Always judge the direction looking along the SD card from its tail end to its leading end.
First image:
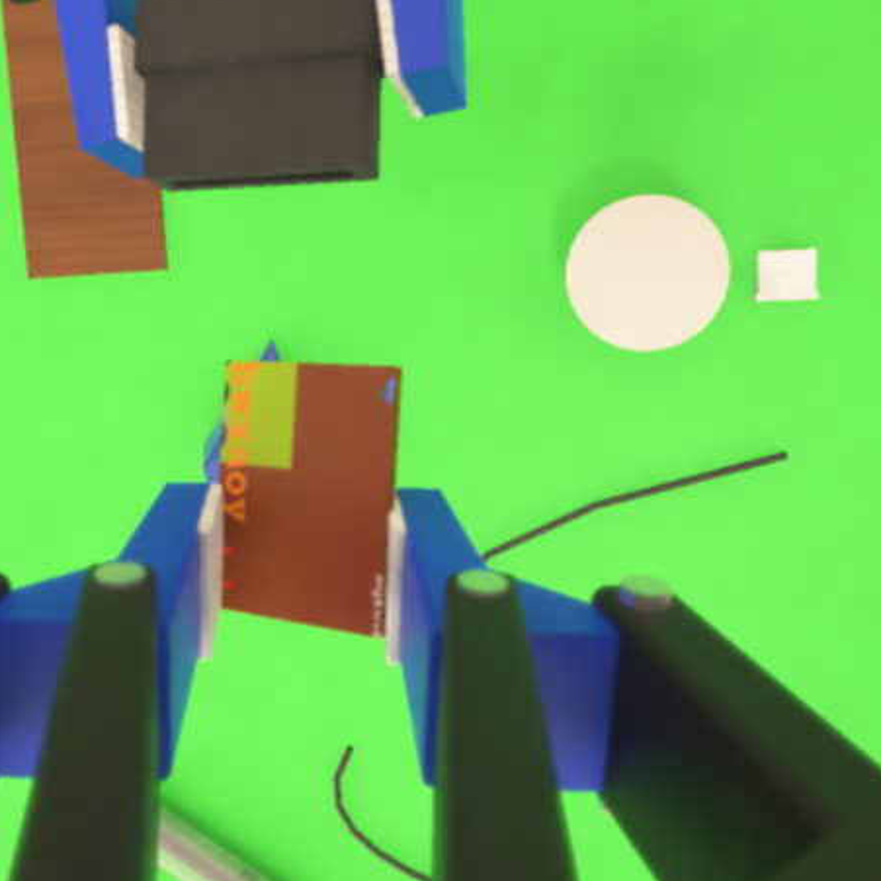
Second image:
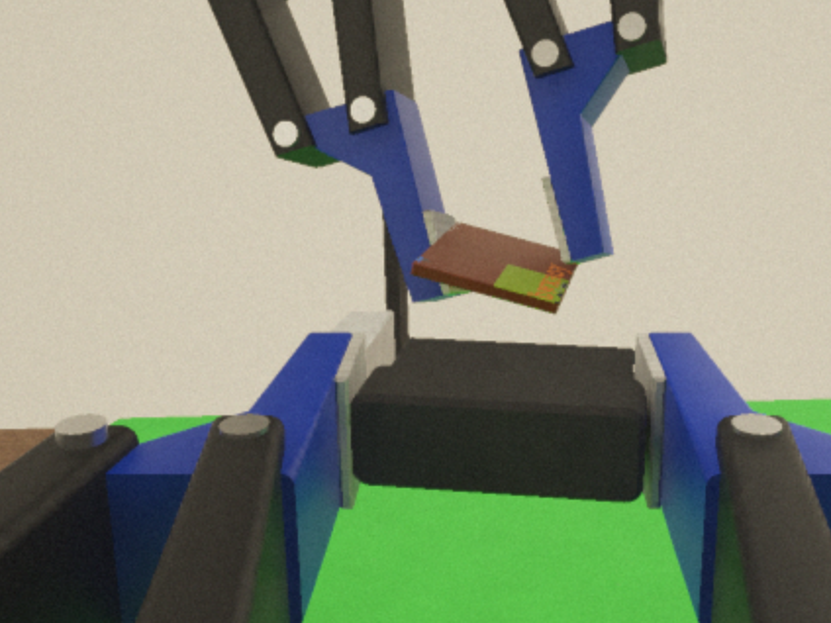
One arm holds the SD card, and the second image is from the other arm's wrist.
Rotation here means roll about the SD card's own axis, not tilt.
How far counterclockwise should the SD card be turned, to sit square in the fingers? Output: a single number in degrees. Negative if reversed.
-30
